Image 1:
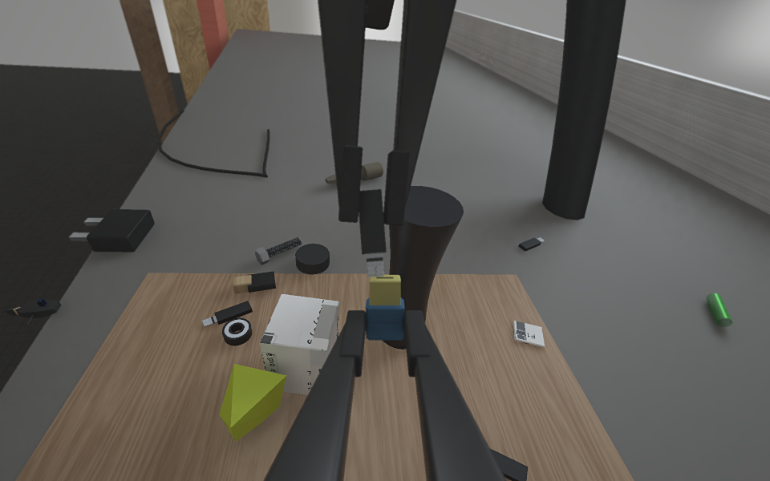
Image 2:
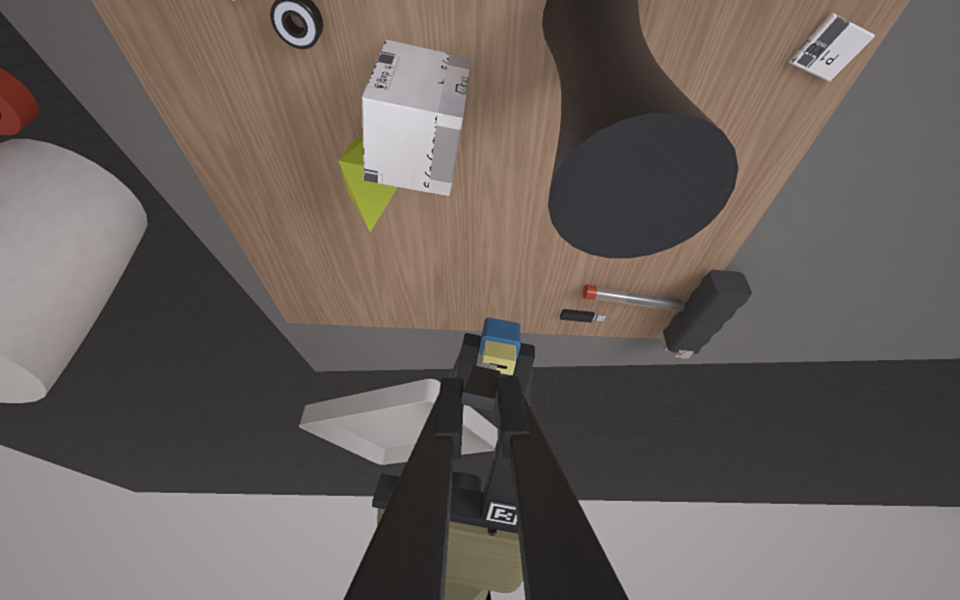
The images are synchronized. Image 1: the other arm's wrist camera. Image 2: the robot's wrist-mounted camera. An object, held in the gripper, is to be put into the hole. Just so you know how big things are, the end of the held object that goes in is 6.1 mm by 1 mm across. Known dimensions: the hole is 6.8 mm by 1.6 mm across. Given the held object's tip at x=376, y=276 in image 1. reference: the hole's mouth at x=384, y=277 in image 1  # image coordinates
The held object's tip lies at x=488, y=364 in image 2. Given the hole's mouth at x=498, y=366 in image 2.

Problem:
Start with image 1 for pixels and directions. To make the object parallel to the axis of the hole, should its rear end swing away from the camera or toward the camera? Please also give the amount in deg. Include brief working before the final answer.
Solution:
If it were straight, the object would be seen about 69° from end-on
It's seen about 88° from end-on
Its rear end leans 88 - 69 = 19° away from the camera, so its leading end points toward the camera
Final answer: 19 deg toward
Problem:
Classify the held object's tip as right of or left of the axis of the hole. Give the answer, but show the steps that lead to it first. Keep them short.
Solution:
Leading end at x=376, y=276, hole at x=384, y=277
Gap along the axis ≈ 0.4 mm
Pushed straight in, it lands at x=376, y=277
Its miss has a component of 8.9 px left
Scale that way ≈ 2.67 px/mm
Offset = 8.9 / 2.67 = 3.3 mm
Final answer: Left
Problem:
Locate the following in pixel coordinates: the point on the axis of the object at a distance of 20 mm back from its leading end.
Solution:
x=372, y=223
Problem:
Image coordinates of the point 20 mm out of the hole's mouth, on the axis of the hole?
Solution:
x=384, y=225
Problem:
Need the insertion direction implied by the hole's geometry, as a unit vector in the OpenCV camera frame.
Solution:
[0.00, 0.97, 0.26]
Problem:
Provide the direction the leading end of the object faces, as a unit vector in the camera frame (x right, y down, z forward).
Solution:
[0.08, 0.99, -0.07]
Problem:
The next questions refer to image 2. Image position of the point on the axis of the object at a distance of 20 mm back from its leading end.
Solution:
x=482, y=385
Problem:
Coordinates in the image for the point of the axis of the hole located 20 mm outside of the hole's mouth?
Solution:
x=494, y=406
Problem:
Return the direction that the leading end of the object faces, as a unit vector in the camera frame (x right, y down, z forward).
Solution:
[0.11, -0.17, 0.98]
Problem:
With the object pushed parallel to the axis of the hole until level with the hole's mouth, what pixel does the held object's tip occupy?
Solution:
x=488, y=364
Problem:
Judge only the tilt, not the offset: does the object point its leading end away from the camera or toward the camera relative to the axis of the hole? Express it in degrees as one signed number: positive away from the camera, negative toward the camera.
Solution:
20
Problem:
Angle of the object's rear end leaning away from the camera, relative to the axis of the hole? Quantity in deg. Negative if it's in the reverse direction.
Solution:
-20
